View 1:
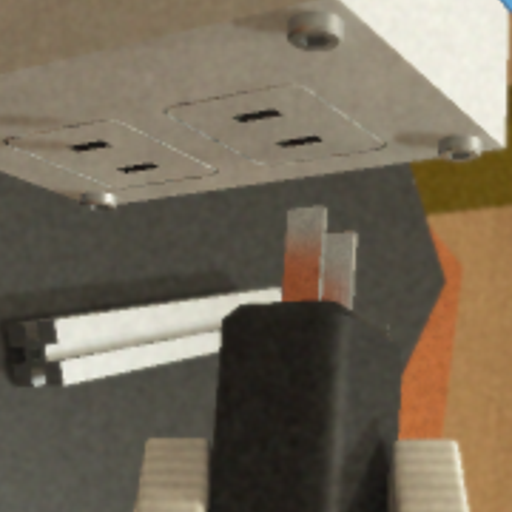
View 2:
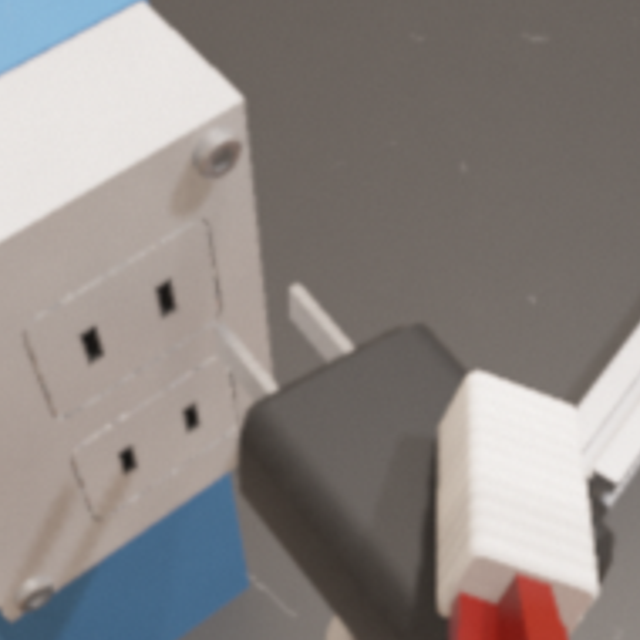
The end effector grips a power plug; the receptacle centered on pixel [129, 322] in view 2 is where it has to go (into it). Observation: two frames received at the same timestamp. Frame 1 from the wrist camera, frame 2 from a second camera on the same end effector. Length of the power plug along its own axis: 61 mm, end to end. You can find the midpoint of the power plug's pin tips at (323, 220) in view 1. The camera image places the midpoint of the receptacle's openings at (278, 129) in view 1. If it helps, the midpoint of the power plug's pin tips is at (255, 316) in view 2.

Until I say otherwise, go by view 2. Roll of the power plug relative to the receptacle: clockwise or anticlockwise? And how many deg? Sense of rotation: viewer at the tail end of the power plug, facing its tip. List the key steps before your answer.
Across its tip, its midline runs from (213, 338) to (296, 296)
Matched to the receptacle, that would run from (213, 340) to (296, 293)
So it's rolled about 5° clockwise
Final answer: Clockwise, 5°
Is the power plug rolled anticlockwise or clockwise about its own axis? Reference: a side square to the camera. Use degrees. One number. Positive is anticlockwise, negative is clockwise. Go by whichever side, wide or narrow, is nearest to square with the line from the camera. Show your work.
Across its tip, its midline runs from (213, 338) to (296, 296)
Square to the camera, that would run from (217, 348) to (293, 285)
So it's rolled about 24° clockwise
Final answer: -24
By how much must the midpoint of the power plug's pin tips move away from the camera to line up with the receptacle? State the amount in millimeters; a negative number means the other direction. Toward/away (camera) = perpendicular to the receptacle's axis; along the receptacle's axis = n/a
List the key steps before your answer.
View 2: tip at (255, 316), receptacle at (129, 322)
View 1: tip at (323, 220), receptacle at (278, 129)
Let g be the gap along the axis, d the offset away from view 2's camera, and s the offset to the right in view 2
s ≈ 13.5 mm
In view 2 it looks 11.0 mm out along the axis: 0.84 g + 0.55 d - 0.02 s = 11.0
In view 1 it looks 7.8 mm across the axis (right is positive): -0.64 d + 0.77 s = 7.8
Solving: g = 10.8 mm, d = 4.1 mm
Final answer: -4.1
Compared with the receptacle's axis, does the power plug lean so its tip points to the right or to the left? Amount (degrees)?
Right, 4°
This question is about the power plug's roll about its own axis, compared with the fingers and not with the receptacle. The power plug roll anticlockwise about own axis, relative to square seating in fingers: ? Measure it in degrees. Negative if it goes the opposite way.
25
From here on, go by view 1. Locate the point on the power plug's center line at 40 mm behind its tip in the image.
(308, 460)
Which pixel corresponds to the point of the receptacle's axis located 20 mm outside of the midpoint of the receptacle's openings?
(275, 257)
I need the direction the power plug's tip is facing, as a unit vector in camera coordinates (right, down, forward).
[0.06, -1.00, 0.07]
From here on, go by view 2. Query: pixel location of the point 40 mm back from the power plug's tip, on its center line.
(424, 519)
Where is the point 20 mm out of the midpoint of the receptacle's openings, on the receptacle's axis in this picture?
(215, 414)
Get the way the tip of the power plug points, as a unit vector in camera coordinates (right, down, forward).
[-0.61, -0.73, 0.32]
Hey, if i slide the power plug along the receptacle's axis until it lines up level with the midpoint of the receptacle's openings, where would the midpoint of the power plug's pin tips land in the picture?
(209, 269)
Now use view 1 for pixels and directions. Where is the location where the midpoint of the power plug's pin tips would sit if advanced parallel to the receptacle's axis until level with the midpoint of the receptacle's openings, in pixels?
(325, 155)
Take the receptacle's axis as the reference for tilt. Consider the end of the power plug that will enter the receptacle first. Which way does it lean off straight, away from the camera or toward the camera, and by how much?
Away from the camera, 3°
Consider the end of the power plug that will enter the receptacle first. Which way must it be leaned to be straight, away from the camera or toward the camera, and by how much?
Toward the camera, 3°
